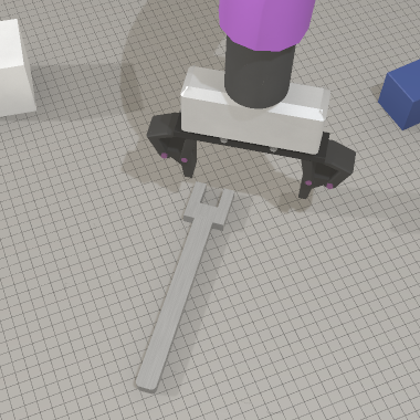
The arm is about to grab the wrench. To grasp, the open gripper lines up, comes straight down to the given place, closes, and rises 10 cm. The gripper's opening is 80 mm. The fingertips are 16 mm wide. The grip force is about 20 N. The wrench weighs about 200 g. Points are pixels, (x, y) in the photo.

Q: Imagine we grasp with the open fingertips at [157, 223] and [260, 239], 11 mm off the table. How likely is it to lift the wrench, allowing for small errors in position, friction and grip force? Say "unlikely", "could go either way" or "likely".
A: unlikely
